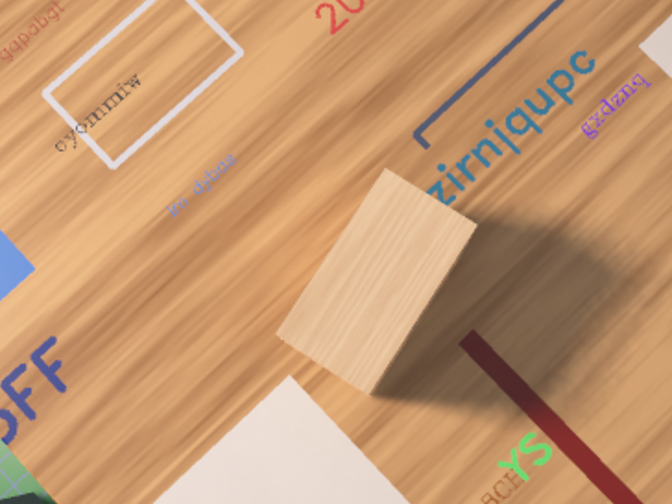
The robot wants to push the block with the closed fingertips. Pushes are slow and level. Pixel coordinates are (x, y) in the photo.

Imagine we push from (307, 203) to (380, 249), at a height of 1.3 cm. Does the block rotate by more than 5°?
Yes
